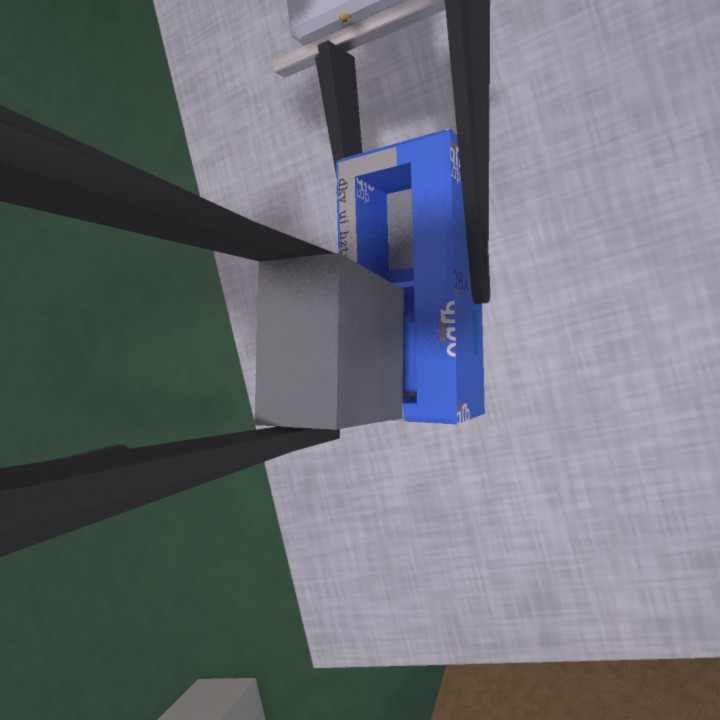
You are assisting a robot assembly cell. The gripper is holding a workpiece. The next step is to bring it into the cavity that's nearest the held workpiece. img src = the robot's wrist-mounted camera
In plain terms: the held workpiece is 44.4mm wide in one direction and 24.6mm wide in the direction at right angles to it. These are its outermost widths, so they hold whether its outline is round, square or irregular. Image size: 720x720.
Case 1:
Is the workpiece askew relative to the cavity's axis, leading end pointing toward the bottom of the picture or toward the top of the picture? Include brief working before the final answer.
Leading end at [370, 354]
50 mm back along its center line: [296, 341]
If it were straight, that would be at [274, 357]
The difference has a component of 15.6 px toward the top of the picture
At about 3.79 px/mm, that's 15.6 / 3.79 = 4.1 mm
Its back end leans asin(4.1 / 50) = 5° that way, so its leading end points toward the bottom of the picture
So: Down
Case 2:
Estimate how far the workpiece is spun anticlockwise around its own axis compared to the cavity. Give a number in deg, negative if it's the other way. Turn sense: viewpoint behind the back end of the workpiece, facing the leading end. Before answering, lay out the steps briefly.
Across its leading end, its midline runs from [369, 417] to [370, 292]
Matched to the cavity, that would run from [369, 417] to [370, 292]
So it's rolled about 0°
So: 0
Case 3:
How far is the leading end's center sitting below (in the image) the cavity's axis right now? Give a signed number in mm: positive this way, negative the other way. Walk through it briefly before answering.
Leading end at [370, 354], cavity at [386, 346]
Gap along the axis ≈ 22.3 mm
Pushed straight in, it lands at [398, 353]
Its miss has a component of 7.5 px toward the bottom of the picture
Scale that way ≈ 2.52 px/mm
Offset = 7.5 / 2.52 = 3.0 mm
So: 3.0
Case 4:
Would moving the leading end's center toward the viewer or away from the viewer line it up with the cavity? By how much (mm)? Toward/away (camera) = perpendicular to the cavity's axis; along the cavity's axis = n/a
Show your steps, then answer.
Leading end at [370, 354], cavity at [386, 346]
Gap along the axis ≈ 22.3 mm
Pushed straight in, it lands at [398, 353]
Its miss has a component of 12.2 px toward the viewer
Scale that way ≈ 2.23 px/mm
Offset = 12.2 / 2.23 = 5.5 mm
So: Away, 5.5 mm
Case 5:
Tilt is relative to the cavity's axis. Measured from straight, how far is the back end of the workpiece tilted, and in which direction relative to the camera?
8°, toward the camera
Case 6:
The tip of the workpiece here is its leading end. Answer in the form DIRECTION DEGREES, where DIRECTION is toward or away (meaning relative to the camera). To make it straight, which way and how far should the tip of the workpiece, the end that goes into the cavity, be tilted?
toward 8
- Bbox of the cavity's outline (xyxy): [357, 286, 417, 403]
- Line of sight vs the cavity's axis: 29°
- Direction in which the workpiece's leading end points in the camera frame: [0.40, 0.06, 0.91]
